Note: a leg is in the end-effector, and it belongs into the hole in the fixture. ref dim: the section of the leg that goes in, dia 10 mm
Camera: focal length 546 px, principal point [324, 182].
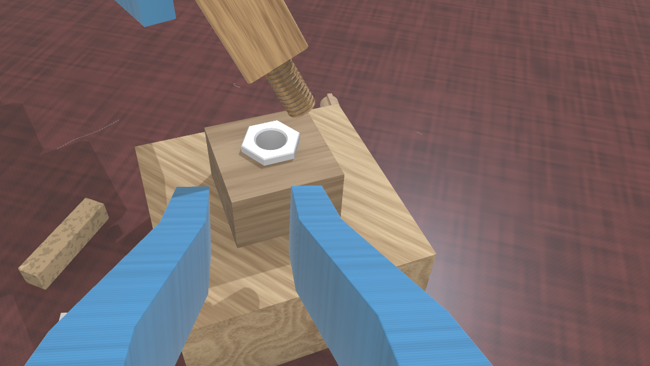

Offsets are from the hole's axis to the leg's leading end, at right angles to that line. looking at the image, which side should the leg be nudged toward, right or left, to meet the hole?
left
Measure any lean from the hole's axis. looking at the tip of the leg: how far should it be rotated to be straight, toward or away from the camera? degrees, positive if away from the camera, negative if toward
+6°
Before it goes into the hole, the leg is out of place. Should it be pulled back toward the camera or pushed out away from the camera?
Pushed out
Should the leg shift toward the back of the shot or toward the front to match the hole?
Toward the back
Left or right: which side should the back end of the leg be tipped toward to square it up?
Right
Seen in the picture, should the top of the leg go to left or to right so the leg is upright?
right
